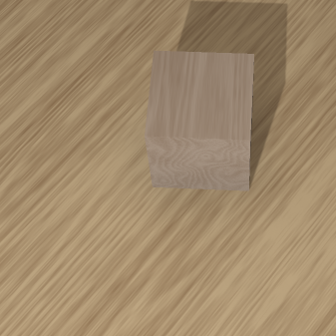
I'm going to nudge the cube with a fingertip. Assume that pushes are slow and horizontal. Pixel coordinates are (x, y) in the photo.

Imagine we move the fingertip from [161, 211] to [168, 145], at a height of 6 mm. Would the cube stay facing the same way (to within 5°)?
No
